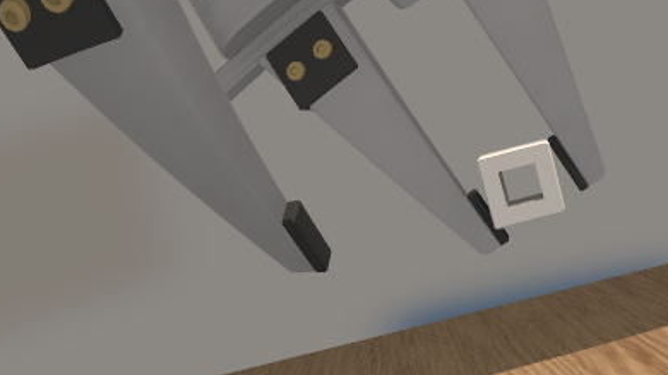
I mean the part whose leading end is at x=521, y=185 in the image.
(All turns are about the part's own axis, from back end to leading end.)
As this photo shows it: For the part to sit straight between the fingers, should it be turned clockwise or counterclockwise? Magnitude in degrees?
Counterclockwise, 20 degrees
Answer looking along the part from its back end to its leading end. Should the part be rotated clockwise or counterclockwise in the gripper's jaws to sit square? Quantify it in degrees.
Clockwise, 20 degrees
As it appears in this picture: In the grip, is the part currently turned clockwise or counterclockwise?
Clockwise
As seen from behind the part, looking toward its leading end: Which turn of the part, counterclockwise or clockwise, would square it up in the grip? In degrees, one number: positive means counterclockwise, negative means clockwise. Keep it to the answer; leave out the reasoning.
-20
